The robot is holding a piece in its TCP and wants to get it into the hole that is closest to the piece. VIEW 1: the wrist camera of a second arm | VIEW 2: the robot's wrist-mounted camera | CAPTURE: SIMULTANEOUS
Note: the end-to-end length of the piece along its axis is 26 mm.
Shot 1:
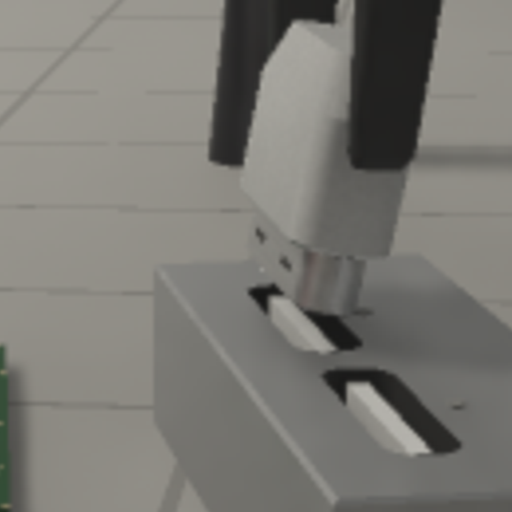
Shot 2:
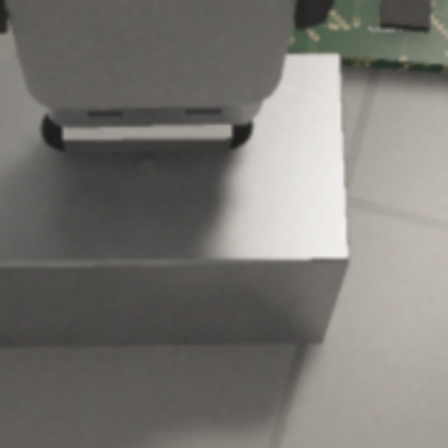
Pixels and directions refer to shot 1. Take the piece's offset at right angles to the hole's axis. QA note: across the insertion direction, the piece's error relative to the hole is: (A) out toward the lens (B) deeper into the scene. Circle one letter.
B

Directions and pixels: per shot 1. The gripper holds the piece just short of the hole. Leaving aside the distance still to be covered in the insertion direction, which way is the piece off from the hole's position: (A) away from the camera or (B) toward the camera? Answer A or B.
A

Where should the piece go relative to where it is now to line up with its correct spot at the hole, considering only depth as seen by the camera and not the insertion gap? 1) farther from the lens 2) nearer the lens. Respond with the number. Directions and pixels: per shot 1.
2

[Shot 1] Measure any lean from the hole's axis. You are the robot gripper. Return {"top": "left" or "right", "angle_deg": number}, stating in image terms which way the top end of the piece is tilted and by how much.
{"top": "right", "angle_deg": 11}
